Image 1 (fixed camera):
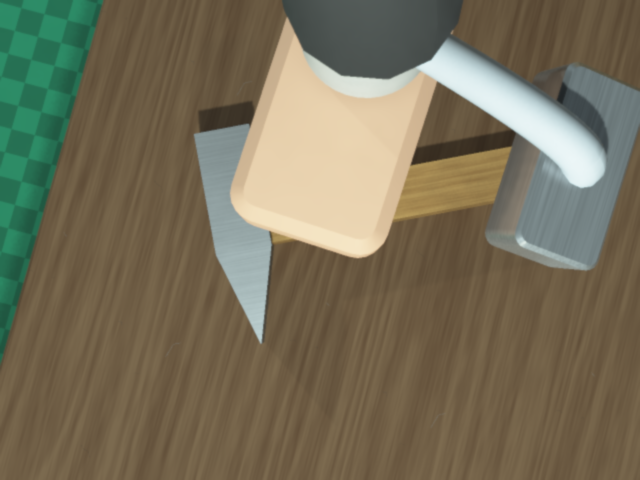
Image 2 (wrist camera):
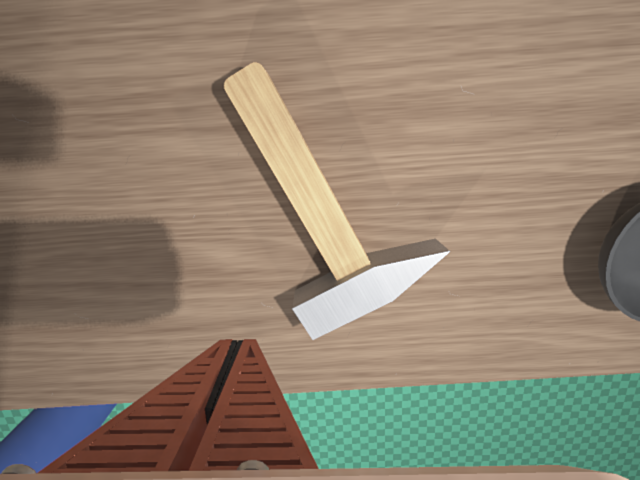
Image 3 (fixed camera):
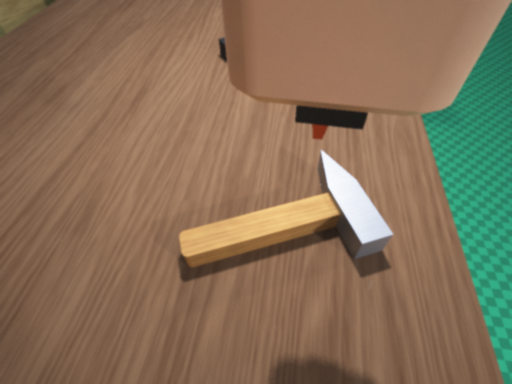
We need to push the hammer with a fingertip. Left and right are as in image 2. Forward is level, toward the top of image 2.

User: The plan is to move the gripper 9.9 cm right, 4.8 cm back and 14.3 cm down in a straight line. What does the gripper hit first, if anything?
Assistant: The hammer
